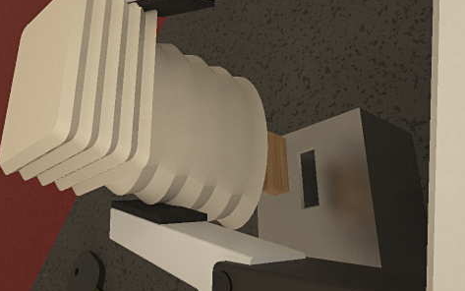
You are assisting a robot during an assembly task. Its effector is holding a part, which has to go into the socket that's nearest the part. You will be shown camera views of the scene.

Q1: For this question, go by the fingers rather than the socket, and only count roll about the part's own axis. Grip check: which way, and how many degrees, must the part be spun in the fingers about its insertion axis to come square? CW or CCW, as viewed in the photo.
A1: CW 22°
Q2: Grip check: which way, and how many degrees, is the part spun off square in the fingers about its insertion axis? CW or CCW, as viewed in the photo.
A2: CCW 22°
